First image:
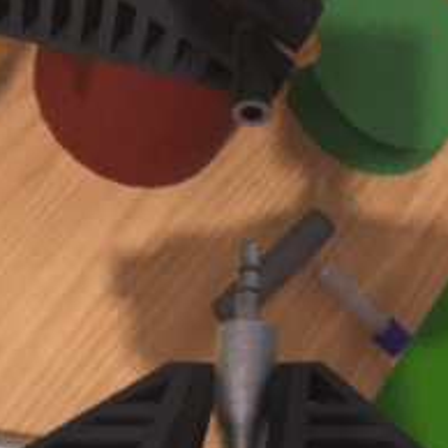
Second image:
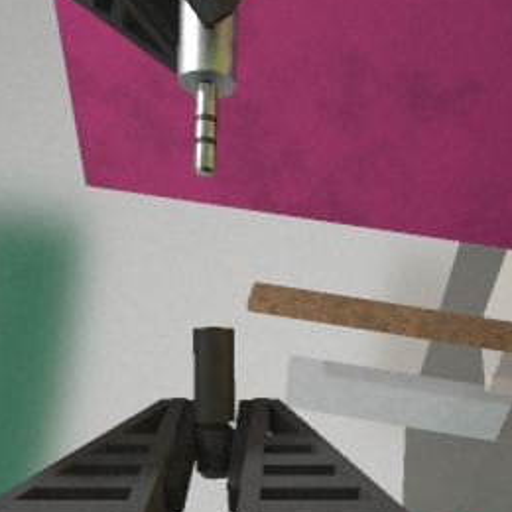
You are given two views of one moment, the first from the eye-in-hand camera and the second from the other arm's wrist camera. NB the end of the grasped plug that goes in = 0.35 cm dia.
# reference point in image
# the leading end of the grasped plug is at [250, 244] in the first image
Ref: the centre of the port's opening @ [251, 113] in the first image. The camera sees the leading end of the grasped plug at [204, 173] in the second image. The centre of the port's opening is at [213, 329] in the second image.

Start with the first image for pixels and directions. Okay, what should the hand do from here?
Swing the grasped plug's back end 2° towards the camera, pivoting on its tip. Move the grasped plug 1 mm away from the camera. Then guide it straight in.
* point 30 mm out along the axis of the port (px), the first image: [250, 278]
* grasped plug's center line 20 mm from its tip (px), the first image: [246, 367]
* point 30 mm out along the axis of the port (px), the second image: [210, 140]
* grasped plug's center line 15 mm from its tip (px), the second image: [207, 77]
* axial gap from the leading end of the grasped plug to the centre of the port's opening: 25 mm
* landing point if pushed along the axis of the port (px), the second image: [207, 329]
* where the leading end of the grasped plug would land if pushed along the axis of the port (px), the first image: [251, 109]

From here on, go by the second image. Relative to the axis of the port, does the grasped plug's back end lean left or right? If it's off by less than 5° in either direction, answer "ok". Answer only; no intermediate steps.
ok
